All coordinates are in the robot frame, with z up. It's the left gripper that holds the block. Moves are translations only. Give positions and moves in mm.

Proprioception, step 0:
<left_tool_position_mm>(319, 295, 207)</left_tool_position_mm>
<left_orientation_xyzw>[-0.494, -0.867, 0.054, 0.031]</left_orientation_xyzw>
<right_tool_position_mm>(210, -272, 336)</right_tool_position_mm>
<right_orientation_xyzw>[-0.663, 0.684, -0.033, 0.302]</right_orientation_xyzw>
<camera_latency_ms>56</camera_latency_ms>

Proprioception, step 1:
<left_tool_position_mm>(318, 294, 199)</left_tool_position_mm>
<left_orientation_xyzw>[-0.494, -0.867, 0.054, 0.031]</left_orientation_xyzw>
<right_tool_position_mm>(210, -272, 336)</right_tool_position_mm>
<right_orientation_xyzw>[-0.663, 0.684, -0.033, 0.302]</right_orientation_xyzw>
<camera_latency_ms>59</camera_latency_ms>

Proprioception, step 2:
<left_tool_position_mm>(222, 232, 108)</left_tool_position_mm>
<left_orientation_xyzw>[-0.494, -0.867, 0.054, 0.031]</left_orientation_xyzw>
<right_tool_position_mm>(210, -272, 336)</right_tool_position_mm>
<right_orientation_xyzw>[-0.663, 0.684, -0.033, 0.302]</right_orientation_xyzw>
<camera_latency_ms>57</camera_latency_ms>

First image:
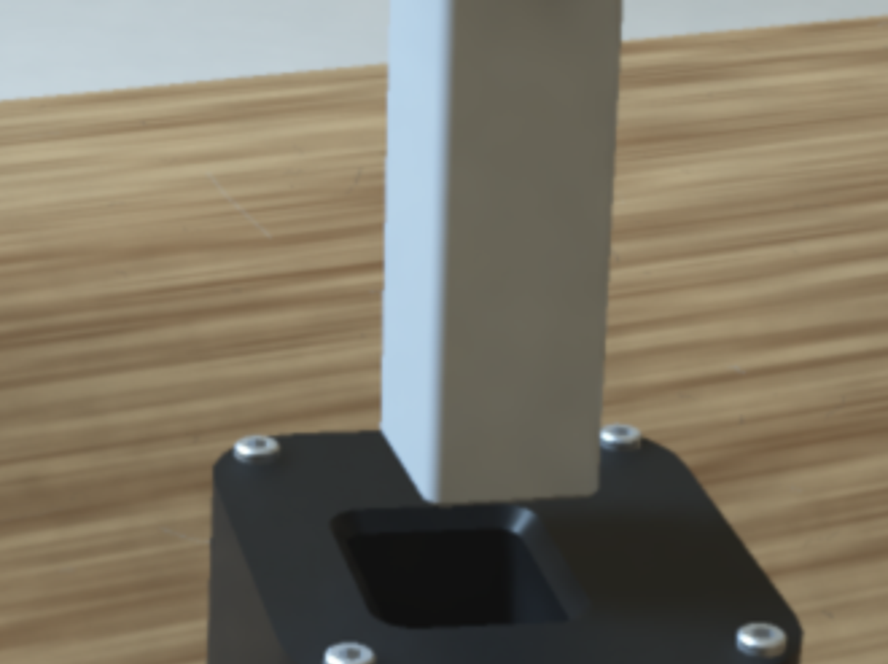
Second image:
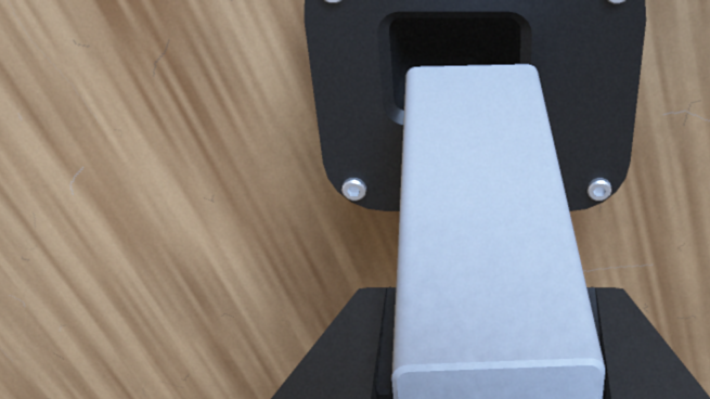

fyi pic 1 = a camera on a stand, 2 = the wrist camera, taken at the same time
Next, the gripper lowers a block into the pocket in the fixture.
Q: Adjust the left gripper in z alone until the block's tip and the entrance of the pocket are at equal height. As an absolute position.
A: (222, 232, 99)

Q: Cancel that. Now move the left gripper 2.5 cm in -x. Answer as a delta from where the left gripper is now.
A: (-25, 0, 0)

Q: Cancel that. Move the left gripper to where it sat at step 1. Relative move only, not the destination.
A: (96, 62, 91)
